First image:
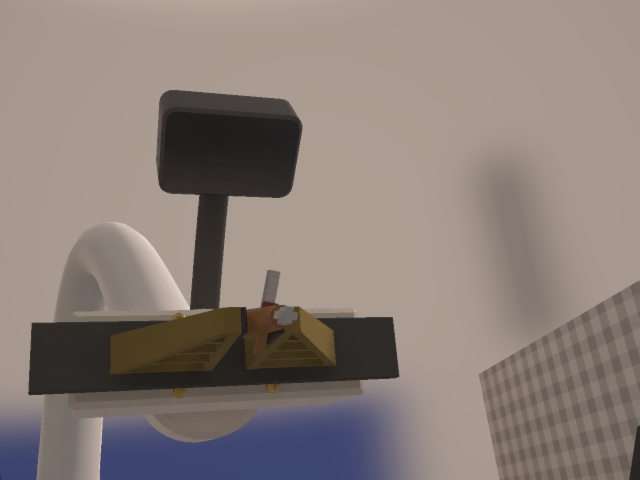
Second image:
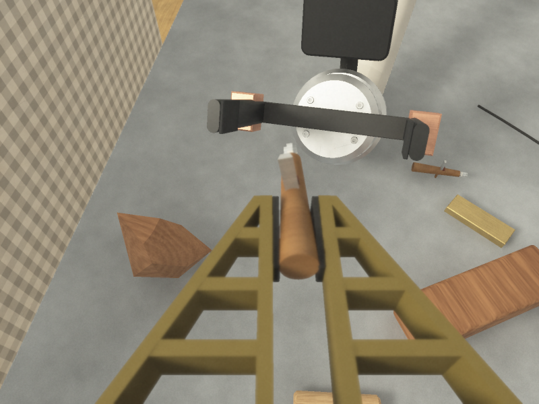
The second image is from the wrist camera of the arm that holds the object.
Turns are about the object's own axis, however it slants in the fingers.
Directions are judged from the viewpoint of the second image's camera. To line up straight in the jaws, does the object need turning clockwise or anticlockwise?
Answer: Clockwise

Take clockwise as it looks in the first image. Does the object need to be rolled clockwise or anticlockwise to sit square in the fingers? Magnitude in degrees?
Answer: 12° anticlockwise

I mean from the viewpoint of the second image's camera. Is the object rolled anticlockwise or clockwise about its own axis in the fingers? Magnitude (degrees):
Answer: 12° anticlockwise

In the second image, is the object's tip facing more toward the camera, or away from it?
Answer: Away

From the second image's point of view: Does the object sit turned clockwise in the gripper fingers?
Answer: No
